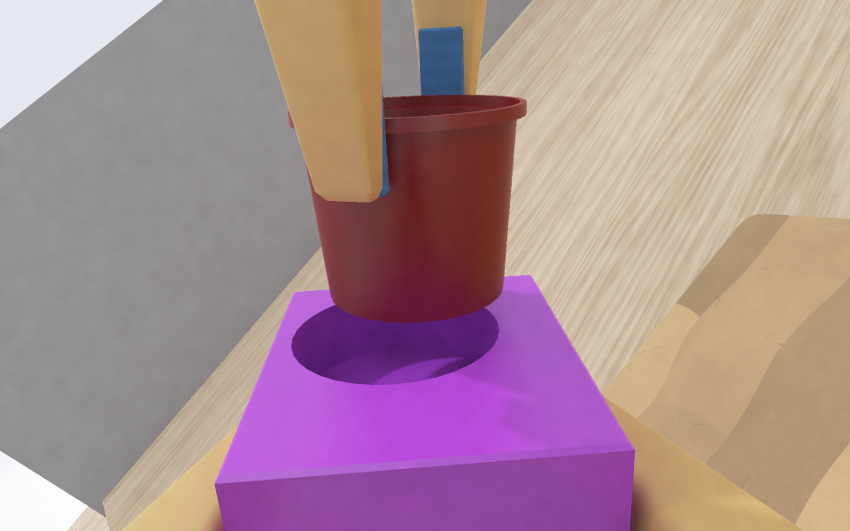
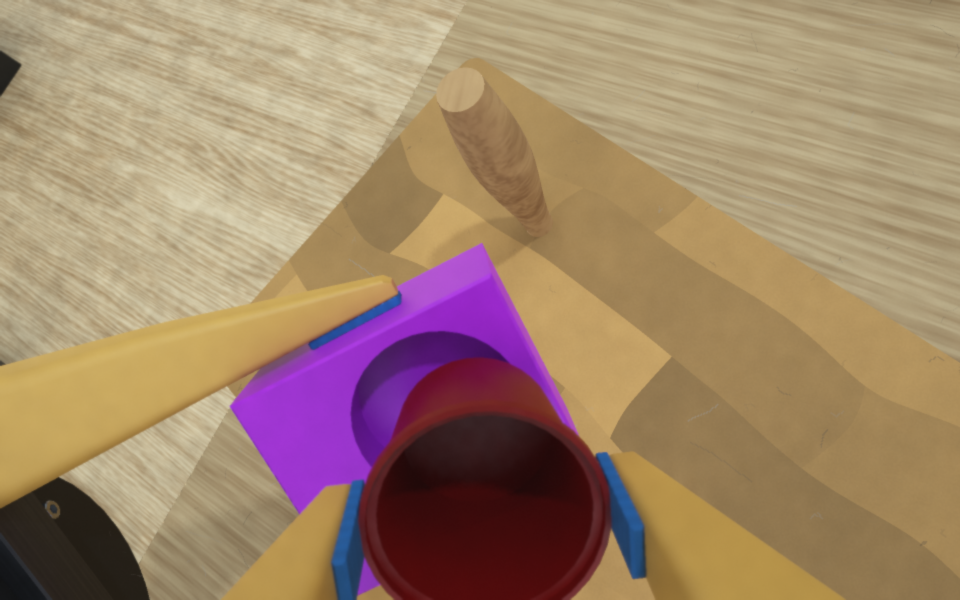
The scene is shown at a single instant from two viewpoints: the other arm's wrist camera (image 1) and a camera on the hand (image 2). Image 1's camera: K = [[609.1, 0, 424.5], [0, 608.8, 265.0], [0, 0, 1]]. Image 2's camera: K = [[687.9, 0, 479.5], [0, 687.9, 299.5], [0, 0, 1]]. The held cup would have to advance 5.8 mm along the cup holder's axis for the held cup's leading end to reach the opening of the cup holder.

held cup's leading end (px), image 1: (416,286)
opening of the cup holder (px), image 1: (395,330)
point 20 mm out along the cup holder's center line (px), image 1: (386,222)
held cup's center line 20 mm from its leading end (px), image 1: (411,178)
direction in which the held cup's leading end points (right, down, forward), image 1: [0.04, 0.94, 0.34]
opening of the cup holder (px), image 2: (439,416)
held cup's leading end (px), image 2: (476,432)
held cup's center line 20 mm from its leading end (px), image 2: (482,482)
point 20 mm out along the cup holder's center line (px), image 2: (438,460)
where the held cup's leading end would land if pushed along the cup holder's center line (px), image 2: (475,420)
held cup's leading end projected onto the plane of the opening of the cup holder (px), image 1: (419,314)
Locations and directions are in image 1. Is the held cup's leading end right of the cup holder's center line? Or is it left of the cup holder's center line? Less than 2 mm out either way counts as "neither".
right
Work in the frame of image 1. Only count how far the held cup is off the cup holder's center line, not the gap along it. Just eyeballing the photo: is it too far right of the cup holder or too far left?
It's too far right.
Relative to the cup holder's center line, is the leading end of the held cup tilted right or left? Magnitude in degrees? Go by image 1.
1° left
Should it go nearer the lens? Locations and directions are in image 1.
Yes
